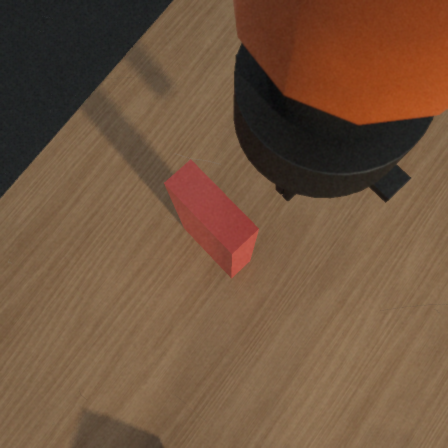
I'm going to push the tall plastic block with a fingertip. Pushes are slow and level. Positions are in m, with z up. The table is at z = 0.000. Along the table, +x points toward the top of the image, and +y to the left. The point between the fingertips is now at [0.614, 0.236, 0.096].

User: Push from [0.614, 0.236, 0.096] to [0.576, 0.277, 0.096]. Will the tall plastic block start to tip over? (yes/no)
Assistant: yes
